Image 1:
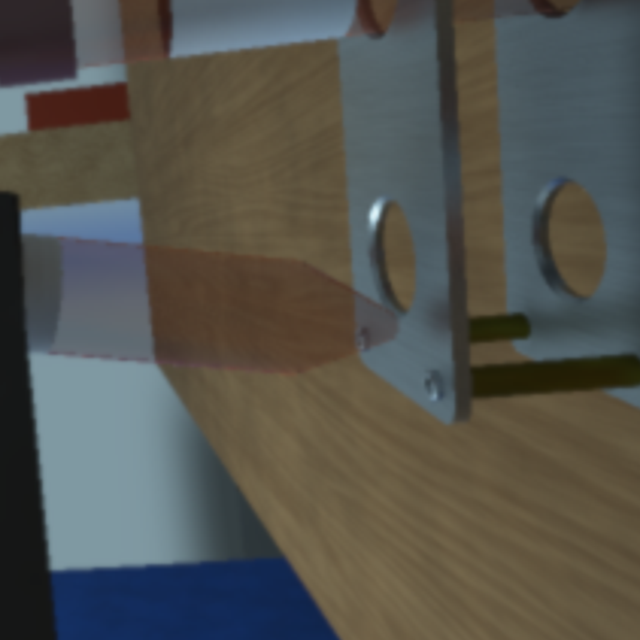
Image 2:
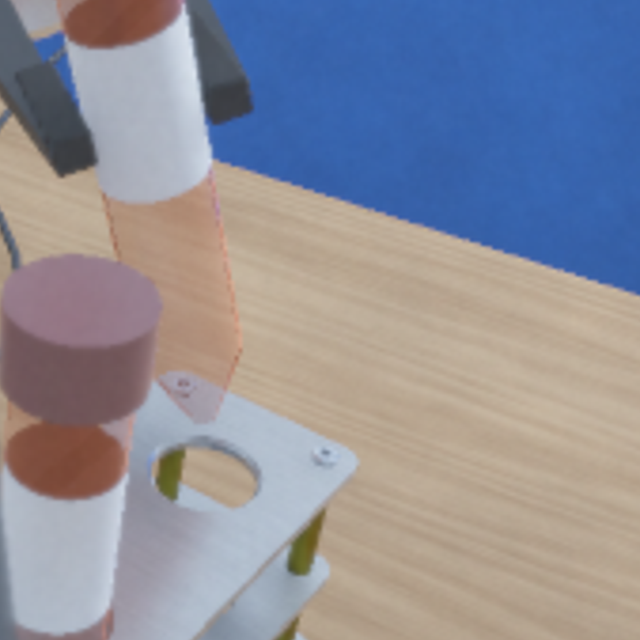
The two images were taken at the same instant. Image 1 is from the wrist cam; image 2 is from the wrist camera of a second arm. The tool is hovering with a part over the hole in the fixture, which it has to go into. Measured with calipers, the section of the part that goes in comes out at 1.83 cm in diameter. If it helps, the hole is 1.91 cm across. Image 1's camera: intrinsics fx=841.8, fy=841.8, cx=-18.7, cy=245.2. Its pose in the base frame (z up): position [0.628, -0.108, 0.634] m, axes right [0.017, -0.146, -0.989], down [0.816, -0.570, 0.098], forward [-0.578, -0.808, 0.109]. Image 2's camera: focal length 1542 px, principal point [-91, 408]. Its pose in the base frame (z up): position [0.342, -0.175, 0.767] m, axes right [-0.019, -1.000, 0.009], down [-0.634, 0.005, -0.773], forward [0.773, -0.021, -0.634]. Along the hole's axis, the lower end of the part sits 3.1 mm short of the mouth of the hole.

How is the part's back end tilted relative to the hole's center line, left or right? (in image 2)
left

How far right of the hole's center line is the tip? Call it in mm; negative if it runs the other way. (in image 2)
-1.7

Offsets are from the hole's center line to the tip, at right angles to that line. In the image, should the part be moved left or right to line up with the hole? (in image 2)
Right

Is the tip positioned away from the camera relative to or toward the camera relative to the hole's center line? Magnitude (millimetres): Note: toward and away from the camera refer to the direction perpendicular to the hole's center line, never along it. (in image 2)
away, 12.2 mm

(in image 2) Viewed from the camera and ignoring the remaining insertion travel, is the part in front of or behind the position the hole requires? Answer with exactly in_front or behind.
behind

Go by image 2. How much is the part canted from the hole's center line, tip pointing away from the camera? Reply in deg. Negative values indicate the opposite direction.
+7
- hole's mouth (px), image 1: [390, 256]
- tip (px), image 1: [390, 326]
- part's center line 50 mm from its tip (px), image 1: [88, 298]
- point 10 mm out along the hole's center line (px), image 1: [329, 262]
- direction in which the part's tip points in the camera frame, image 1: [0.99, 0.10, 0.10]
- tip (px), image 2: [204, 416]
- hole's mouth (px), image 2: [204, 472]
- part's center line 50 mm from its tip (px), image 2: [160, 199]
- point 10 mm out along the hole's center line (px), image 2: [211, 430]
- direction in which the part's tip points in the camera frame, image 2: [0.27, 0.72, 0.64]
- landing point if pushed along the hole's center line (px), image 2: [202, 428]
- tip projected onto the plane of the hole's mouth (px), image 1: [410, 324]

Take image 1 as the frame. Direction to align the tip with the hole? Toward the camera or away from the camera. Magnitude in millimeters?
away, 4.7 mm

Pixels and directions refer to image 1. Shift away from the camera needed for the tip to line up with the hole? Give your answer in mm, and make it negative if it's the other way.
+4.7

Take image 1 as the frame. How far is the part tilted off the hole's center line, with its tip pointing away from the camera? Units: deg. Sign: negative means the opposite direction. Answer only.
+13

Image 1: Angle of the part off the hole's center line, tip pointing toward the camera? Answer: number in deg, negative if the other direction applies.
-13

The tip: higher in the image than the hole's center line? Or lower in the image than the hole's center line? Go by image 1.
lower

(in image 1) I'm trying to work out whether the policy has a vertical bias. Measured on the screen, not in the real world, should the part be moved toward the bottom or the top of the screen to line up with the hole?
Top
